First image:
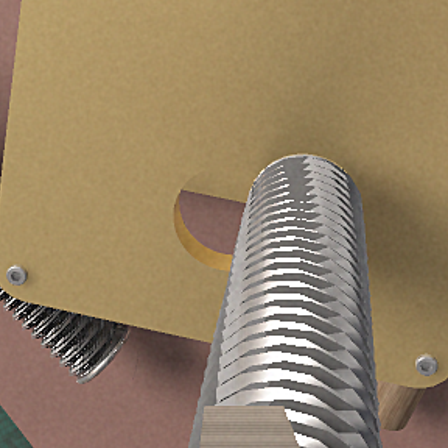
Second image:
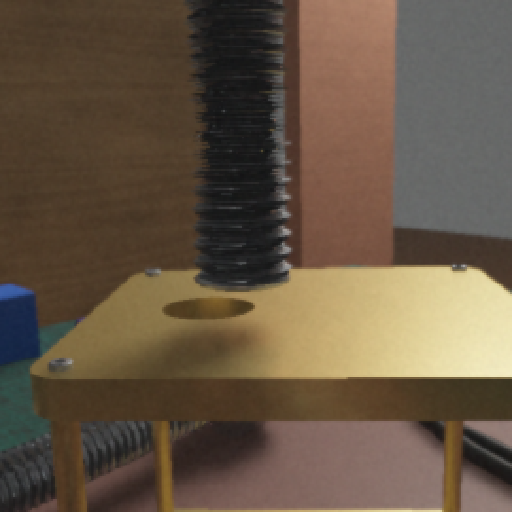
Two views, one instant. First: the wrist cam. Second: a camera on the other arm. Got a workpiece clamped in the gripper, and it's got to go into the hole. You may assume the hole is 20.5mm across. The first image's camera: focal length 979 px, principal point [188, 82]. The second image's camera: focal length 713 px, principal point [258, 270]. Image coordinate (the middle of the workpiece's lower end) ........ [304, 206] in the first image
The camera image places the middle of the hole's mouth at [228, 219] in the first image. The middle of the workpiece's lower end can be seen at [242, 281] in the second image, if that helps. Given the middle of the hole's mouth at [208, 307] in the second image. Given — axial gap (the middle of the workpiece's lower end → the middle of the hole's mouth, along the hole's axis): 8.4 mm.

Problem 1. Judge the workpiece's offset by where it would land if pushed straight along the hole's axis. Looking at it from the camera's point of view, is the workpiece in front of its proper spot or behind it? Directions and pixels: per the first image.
front
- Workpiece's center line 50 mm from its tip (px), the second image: [236, 20]
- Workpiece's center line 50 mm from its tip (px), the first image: [292, 355]
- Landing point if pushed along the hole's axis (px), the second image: [243, 322]
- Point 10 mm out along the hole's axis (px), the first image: [222, 241]

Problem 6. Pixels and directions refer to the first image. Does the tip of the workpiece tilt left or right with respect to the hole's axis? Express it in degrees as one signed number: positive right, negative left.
-0.2
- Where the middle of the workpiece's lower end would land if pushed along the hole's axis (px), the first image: [305, 189]

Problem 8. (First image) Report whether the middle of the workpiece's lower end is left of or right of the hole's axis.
Right

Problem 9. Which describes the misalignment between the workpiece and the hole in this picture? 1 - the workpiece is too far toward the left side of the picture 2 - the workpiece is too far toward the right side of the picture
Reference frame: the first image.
2
